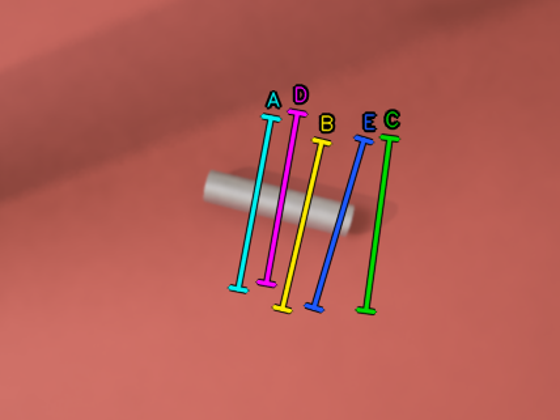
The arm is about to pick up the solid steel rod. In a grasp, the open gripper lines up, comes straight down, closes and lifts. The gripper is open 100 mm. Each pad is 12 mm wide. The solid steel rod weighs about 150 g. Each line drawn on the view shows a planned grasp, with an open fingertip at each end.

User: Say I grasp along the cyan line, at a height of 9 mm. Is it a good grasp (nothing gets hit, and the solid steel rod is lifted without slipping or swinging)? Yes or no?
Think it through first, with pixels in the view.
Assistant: Open fingertips: [238, 289] and [271, 117]
Way in: clear.
The fingers overlap it by 9 mm from their tips.
Width at the pads: 17 mm
Once gripped, the pads press on it about 5° from head-on.
Weight: about 150 g
Center of mass: [278, 203], 13 mm horizontally from the middle of where it's gripped
The pads can hold that.
Answer: Yes
